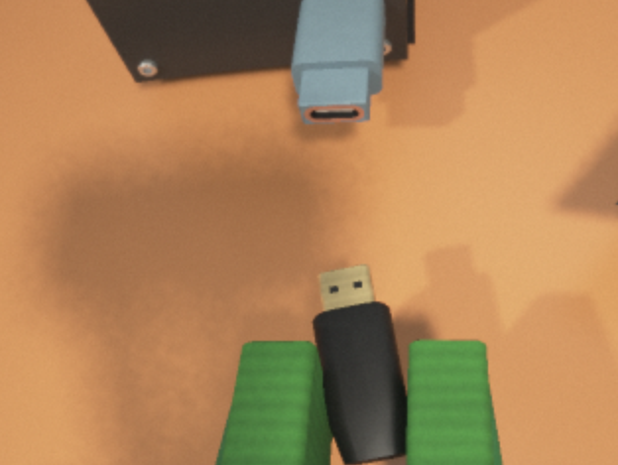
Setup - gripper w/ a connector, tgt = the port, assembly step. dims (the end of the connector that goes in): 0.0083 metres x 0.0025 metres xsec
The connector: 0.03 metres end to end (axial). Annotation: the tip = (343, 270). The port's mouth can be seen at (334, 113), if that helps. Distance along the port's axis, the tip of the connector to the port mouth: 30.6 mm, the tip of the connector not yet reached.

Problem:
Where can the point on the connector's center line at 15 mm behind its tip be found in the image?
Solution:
(359, 362)
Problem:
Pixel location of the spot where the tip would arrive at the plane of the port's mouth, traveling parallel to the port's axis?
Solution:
(352, 110)
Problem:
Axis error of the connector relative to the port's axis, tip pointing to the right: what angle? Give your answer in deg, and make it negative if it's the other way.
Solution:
-11
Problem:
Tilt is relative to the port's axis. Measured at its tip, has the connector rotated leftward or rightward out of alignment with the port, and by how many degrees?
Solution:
Leftward, 11°
